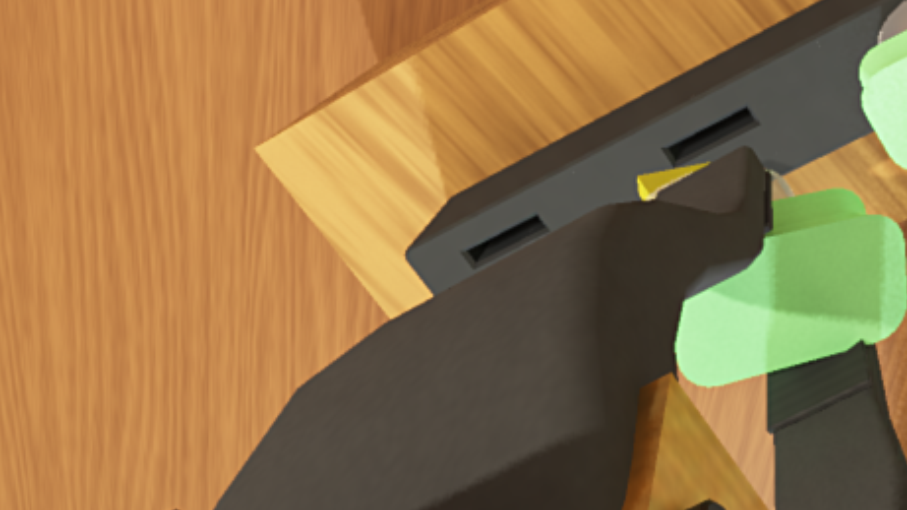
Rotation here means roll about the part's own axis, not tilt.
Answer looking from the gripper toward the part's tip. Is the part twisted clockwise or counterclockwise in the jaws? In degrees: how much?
Clockwise, 26°
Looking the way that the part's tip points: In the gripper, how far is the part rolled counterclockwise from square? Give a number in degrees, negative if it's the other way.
-26
